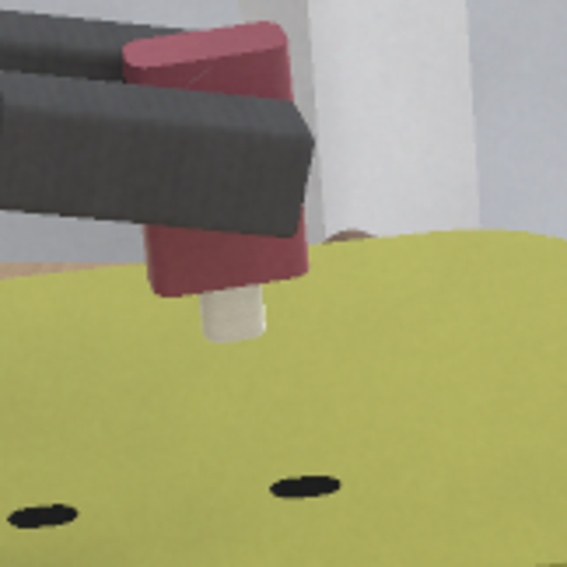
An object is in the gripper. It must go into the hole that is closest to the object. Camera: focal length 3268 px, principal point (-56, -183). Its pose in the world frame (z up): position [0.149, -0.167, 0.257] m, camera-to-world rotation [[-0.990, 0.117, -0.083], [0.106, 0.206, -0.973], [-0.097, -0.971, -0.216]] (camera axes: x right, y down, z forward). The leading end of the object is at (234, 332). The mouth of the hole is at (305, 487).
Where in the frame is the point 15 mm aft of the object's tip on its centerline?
(218, 175)
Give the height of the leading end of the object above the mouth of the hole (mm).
15.2
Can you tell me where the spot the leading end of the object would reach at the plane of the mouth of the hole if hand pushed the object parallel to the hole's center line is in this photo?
(247, 492)
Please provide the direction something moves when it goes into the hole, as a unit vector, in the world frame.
[0.00, 0.00, -1.00]
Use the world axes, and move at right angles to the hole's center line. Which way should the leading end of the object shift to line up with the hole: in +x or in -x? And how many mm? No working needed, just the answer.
5.1 mm -x
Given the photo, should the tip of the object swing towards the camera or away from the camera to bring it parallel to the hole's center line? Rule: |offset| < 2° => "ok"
towards
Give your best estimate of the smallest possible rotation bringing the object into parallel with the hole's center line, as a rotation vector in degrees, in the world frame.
[5, -2, 0]
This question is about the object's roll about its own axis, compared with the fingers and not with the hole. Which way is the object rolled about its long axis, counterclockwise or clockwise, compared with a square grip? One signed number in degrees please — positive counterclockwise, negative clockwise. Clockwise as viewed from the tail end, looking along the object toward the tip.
0
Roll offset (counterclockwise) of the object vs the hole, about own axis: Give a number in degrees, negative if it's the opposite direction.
3
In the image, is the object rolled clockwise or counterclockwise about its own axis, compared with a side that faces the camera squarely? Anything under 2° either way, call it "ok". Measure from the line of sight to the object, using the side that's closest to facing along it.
counterclockwise
